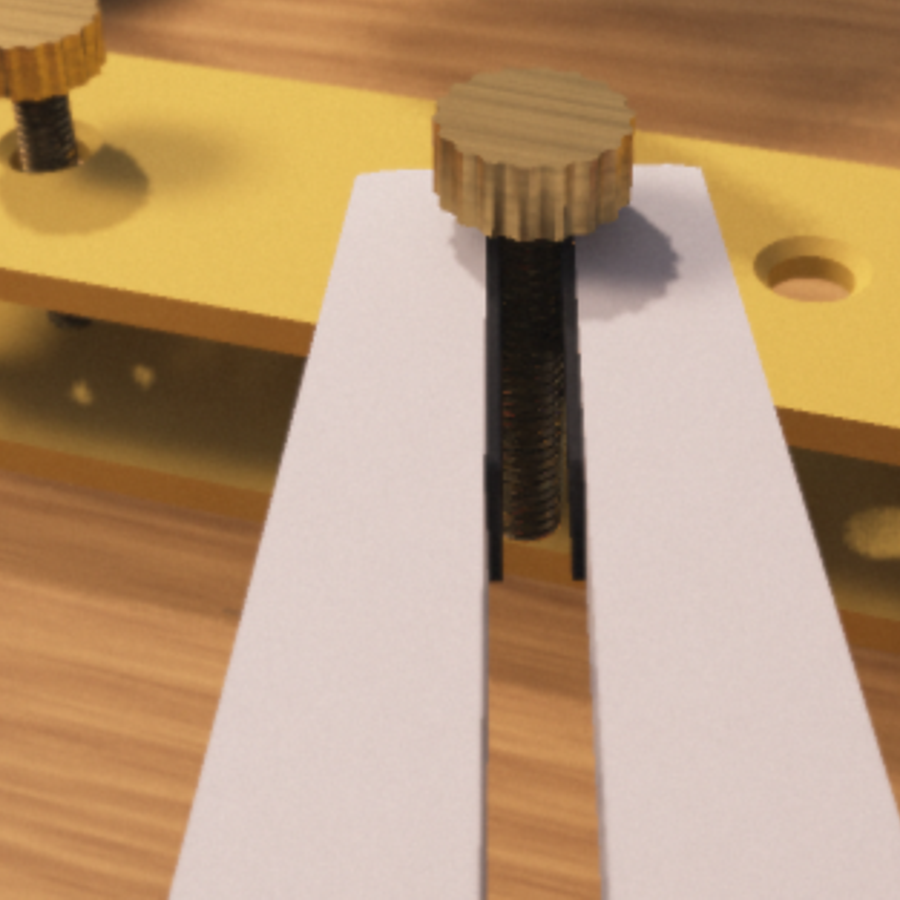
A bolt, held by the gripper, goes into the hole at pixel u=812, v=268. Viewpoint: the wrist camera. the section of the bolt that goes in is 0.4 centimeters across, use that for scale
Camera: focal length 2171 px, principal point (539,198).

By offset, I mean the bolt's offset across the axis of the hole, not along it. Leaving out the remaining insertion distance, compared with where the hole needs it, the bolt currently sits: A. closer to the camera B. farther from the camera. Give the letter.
A
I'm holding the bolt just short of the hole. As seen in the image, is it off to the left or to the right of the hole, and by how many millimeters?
To the left, 16.2 mm
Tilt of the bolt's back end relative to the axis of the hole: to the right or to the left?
right
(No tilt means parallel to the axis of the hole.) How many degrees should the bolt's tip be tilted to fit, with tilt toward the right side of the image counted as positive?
2°
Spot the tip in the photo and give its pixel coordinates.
(525,520)
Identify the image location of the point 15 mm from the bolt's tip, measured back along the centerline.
(530,287)
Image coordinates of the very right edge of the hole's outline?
(857,269)
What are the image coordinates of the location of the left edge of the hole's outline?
(768,267)
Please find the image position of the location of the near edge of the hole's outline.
(814,293)
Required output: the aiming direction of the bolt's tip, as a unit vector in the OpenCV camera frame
[-0.02, 0.85, 0.53]
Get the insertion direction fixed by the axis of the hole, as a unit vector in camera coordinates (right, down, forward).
[0.02, 0.84, 0.54]
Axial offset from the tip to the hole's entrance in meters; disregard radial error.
0.0011 m
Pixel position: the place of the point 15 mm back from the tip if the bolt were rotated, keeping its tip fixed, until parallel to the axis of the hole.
(519,288)
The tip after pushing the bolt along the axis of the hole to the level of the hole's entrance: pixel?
(525,535)
